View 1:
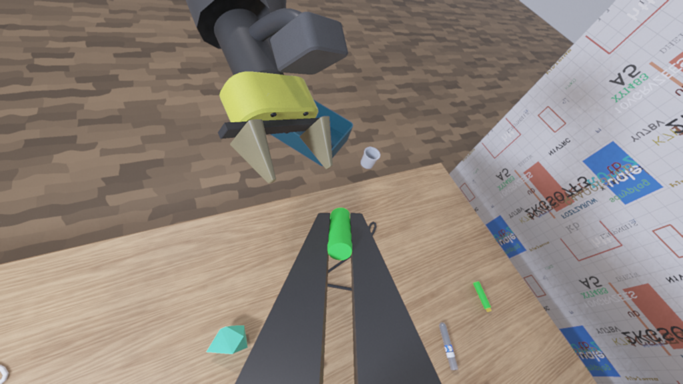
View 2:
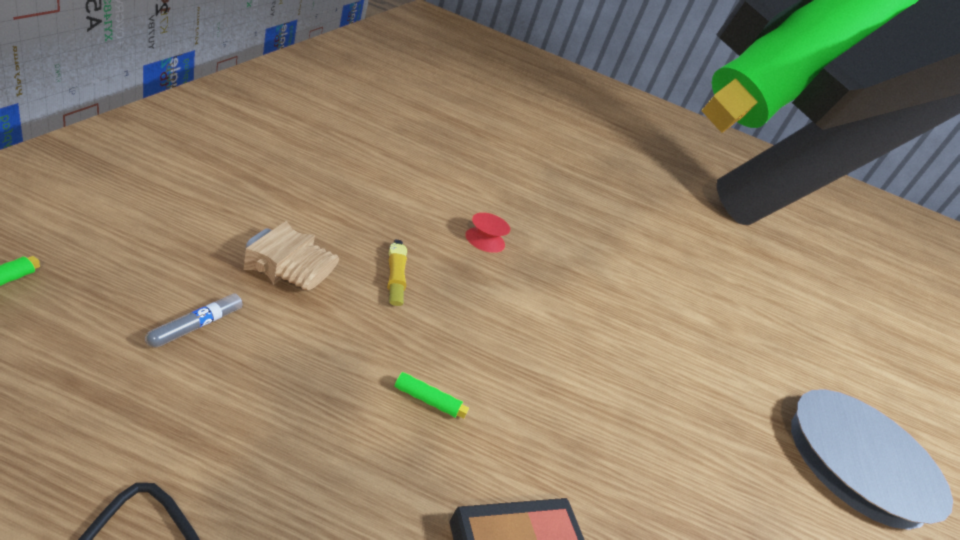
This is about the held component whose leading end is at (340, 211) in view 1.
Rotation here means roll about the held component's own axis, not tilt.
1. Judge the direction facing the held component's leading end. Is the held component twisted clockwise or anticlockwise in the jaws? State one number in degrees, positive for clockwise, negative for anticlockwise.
6.5
